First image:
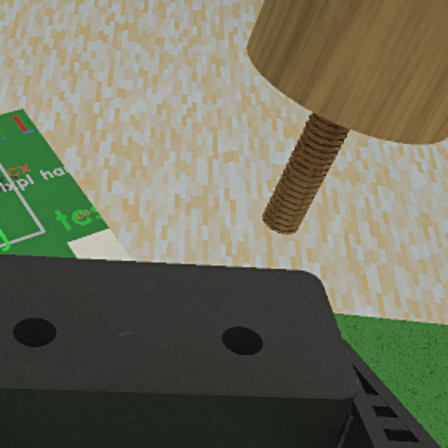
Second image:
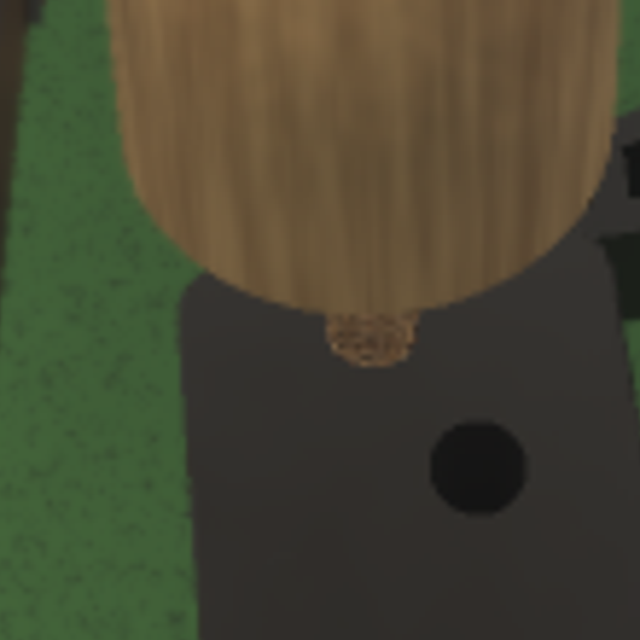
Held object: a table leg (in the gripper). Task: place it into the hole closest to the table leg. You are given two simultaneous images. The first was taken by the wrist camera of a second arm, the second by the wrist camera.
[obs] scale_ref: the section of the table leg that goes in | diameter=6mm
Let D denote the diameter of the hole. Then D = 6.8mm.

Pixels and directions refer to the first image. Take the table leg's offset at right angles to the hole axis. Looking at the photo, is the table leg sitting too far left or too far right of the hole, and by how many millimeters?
Too far right, 1 mm
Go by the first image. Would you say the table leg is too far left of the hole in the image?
No
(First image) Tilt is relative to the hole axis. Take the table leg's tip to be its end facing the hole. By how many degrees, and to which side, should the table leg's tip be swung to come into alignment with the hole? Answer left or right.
9.8 degrees, right
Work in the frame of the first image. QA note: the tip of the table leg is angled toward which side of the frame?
Left
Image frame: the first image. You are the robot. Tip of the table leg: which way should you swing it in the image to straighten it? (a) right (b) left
a
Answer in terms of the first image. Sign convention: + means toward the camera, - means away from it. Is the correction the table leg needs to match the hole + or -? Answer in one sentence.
The correction is +.
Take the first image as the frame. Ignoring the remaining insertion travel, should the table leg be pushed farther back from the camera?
No.
